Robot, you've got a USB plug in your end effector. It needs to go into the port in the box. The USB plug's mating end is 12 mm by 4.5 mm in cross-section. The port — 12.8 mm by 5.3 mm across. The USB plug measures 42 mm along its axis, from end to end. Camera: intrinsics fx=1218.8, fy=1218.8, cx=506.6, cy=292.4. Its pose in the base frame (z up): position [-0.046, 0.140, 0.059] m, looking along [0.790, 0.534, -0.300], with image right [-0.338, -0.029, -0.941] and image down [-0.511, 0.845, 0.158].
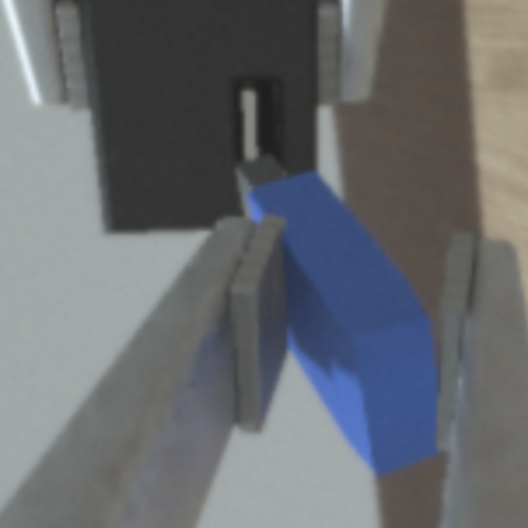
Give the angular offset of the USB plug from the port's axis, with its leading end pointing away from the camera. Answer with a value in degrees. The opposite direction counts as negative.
-1
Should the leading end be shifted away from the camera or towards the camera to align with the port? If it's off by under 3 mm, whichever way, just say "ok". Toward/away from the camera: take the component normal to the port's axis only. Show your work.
Leading end at (261, 201), port at (257, 128)
Gap along the axis ≈ 12.1 mm
Pushed straight in, it lands at (256, 157)
Its miss has a component of 29.1 px away from the camera
Scale that way ≈ 7.23 px/mm
Offset = 29.1 / 7.23 = 4.0 mm
Final answer: towards
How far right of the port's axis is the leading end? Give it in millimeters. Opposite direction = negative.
-0.5
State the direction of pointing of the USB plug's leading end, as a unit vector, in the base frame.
[0.99, -0.01, 0.13]
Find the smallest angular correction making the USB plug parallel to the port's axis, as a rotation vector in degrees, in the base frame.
[0, 15, 0]
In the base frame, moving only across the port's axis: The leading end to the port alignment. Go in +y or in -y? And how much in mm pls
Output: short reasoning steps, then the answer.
Move right ≈ 0.5 mm, along [-0.13, -0.02, -0.99]
Move away from the camera ≈ -4.0 mm, along [0.00, 1.00, -0.02]
y: 0.5 × -0.02 + -4.0 × 1.0 = -4.0 mm
Final answer: -y, 4.0 mm
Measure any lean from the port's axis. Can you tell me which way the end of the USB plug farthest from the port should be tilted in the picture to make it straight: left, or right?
Left
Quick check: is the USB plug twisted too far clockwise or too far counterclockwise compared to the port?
counterclockwise
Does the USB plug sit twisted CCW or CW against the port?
It sits twisted 8° CCW.
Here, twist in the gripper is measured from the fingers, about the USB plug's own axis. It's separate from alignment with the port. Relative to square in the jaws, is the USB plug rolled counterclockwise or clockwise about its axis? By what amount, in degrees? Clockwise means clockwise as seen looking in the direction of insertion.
counterclockwise, 8°
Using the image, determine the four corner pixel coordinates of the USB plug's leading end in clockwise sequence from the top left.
(233, 162), (271, 152), (286, 238), (251, 249)
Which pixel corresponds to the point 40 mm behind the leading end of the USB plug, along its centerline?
(392, 386)
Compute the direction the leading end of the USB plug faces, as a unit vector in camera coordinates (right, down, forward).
[-0.46, -0.49, 0.74]
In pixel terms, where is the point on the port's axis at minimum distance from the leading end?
(262, 171)
